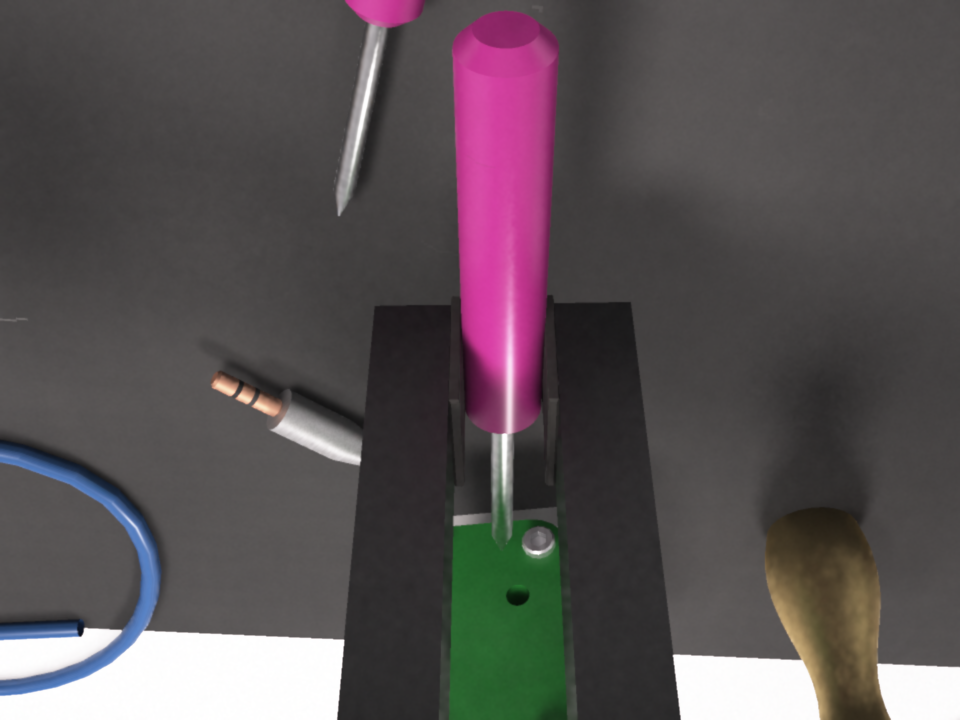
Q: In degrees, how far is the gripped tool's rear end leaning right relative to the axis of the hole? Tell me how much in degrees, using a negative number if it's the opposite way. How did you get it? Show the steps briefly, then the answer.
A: Leading end at [501, 549]
50 mm back along its center line: [503, 347]
If it were straight, that would be at [447, 348]
The difference has a component of 54.2 px right
At about 7.57 px/mm, that's 54.2 / 7.57 = 7.2 mm
Its rear end leans asin(7.2 / 50) = 8° that way, so its leading end points left
Answer: 8

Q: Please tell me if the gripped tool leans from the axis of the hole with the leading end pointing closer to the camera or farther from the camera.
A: farther

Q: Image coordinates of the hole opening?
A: [517, 595]

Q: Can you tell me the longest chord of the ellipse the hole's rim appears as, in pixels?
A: 24

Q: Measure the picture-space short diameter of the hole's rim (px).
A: 21

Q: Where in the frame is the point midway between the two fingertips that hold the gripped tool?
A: [502, 340]

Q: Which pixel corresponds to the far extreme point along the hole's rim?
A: [515, 585]

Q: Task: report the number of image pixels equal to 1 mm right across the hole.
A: 5.7

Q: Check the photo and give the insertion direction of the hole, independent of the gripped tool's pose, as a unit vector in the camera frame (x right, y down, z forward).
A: [0.16, 0.66, 0.74]

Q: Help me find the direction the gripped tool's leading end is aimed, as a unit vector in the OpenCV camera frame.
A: [0.01, 0.66, 0.75]

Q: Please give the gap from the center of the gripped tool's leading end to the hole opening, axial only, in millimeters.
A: 14.5

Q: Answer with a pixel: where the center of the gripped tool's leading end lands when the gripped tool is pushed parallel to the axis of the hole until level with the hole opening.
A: [513, 593]
